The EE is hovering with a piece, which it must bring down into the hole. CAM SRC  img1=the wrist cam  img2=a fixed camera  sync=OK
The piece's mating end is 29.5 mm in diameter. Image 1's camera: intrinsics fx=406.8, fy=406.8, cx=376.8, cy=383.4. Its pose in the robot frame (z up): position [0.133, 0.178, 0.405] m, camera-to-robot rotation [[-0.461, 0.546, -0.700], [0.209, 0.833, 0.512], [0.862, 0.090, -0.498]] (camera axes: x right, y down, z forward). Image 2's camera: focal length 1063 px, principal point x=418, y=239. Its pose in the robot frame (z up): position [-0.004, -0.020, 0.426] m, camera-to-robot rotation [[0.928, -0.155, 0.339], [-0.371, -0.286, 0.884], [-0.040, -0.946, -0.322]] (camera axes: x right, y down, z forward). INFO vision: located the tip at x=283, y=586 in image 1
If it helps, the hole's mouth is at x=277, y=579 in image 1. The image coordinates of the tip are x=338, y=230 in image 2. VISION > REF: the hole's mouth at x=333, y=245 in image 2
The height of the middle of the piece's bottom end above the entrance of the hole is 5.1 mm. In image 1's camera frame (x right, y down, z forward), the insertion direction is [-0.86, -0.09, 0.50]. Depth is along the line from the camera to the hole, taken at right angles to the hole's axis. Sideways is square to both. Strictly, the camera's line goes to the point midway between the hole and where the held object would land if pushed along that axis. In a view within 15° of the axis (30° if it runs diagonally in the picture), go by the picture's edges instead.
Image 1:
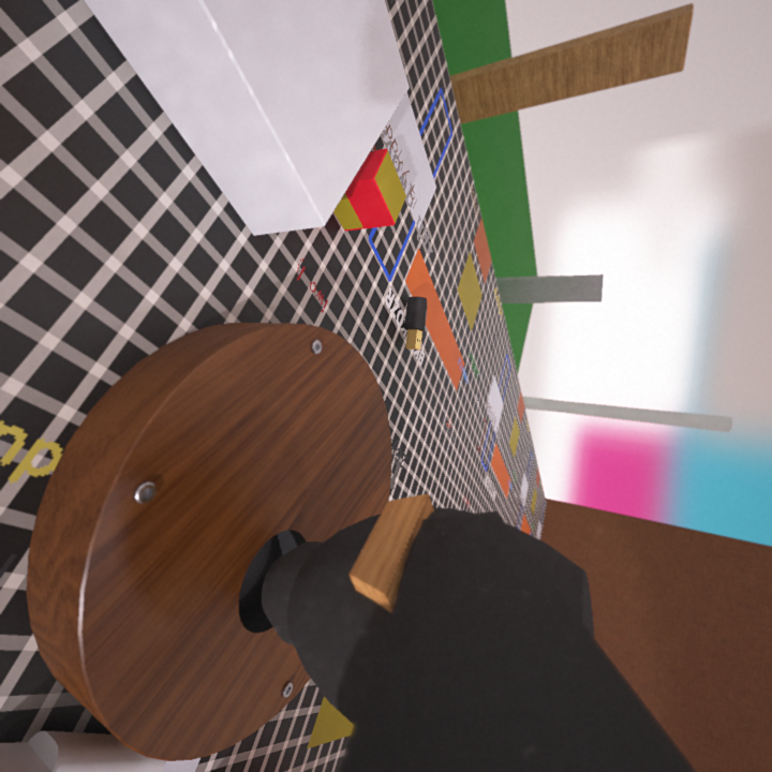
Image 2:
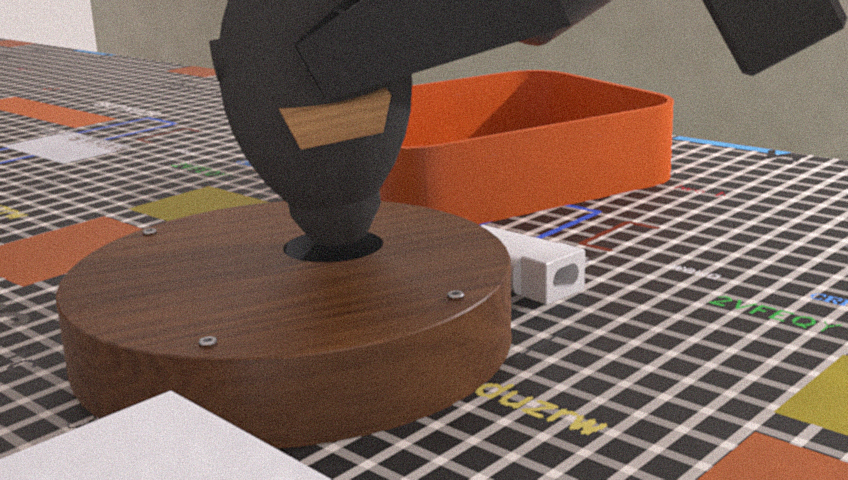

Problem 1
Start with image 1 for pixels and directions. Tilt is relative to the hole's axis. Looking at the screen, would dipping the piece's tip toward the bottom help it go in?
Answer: No

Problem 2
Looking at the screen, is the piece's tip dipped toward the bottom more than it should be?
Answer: Yes

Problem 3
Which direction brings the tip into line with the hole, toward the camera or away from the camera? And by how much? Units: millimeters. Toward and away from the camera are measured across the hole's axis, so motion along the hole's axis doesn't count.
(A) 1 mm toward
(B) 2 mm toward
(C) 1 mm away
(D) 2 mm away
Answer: D
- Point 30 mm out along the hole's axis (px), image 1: x=350, y=612
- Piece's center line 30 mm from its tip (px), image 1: x=361, y=601
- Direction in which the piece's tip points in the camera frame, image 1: [-0.87, 0.10, 0.49]
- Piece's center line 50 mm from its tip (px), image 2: x=317, y=86
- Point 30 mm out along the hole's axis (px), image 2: x=327, y=156
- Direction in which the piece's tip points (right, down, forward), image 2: [0.09, 0.87, 0.49]
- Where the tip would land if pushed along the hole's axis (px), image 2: x=339, y=245
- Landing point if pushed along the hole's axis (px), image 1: x=272, y=581

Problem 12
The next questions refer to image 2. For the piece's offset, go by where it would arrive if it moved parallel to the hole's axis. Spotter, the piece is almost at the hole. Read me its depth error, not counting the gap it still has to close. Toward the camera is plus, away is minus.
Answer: +1 mm

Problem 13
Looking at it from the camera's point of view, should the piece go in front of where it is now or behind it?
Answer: behind
